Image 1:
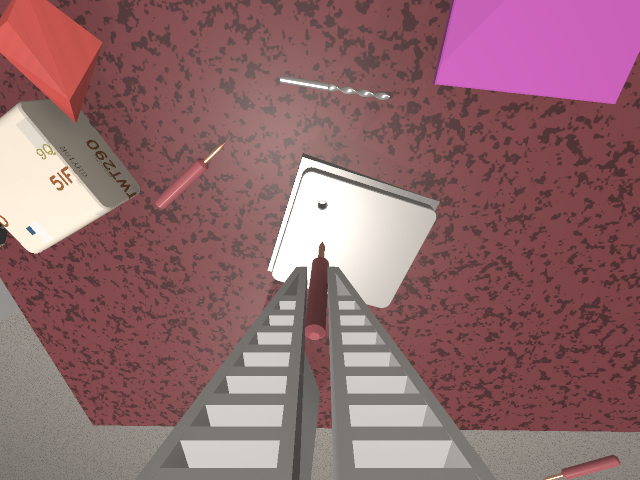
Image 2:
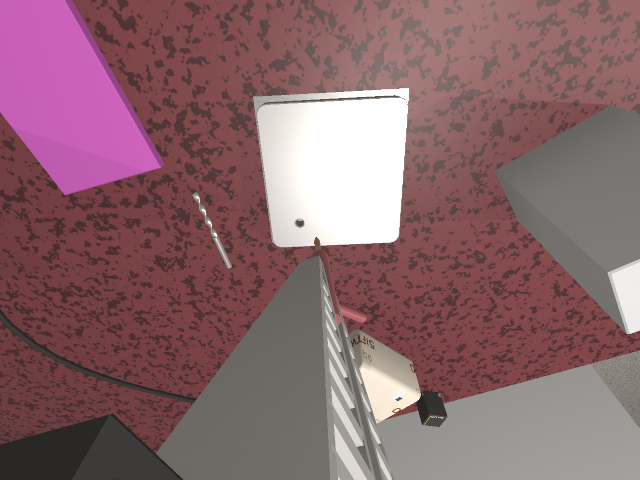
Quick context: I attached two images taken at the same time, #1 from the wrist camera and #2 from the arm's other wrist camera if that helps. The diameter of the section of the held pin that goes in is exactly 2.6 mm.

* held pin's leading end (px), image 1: (322, 241)
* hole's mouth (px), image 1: (322, 205)
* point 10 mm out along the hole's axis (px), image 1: (322, 213)
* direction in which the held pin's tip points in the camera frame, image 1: [0.06, -0.54, 0.84]
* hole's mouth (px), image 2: (299, 223)
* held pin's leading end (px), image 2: (316, 237)
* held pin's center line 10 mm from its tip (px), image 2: (318, 248)
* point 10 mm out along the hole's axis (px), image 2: (298, 232)
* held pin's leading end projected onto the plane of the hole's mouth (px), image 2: (316, 217)
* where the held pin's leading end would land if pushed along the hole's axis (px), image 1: (322, 222)
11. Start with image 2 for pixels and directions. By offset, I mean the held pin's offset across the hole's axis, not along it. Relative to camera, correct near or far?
Far
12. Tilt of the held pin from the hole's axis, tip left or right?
left
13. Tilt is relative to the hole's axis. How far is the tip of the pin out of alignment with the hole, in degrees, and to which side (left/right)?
5 degrees, left
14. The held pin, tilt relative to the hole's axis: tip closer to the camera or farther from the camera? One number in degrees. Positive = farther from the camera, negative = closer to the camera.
-1
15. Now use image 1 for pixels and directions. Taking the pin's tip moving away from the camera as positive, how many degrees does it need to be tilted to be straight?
4°
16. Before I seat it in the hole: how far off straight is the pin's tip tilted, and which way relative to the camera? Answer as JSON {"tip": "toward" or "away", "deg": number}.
{"tip": "toward", "deg": 4}
